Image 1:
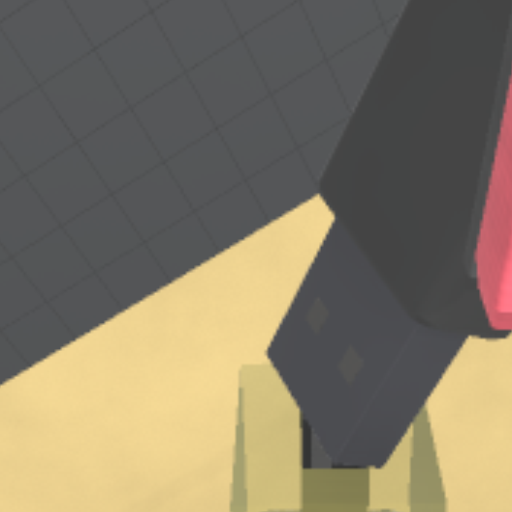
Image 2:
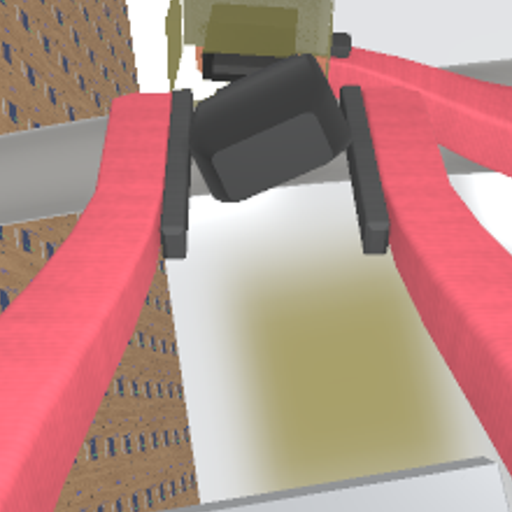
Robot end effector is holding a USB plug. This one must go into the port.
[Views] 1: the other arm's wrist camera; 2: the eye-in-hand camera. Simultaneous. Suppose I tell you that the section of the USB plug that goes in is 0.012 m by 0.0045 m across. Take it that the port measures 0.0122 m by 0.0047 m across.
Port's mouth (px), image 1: [333, 426]
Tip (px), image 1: [321, 410]
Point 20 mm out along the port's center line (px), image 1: [336, 135]
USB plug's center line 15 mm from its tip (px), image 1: [431, 221]
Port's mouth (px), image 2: [247, 69]
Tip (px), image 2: [262, 86]
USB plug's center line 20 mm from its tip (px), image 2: [267, 121]
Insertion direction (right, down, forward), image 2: [0.09, -0.68, 0.73]
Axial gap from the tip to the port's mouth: 2.4 mm
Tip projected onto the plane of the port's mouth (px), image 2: [263, 75]
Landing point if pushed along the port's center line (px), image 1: [321, 441]

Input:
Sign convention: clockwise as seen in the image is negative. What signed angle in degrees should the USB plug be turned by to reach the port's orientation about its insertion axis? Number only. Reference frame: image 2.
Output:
-27

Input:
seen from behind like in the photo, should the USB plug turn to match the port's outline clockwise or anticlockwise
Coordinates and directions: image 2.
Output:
clockwise

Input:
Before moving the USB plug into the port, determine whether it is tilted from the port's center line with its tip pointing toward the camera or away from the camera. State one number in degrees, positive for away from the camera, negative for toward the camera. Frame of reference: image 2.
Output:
27

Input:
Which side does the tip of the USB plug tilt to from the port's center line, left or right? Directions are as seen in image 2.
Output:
Left

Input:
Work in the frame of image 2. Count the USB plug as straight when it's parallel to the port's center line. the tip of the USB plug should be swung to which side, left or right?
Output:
right

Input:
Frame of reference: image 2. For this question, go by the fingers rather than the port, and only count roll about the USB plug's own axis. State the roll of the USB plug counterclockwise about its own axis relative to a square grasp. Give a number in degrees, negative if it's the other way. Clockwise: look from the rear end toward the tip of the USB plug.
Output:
24

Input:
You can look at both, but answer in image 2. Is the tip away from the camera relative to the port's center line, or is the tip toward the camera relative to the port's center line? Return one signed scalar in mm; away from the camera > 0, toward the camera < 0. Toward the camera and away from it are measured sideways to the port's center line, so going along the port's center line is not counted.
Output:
0.7

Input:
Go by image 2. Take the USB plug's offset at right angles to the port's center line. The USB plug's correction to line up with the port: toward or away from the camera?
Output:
Toward
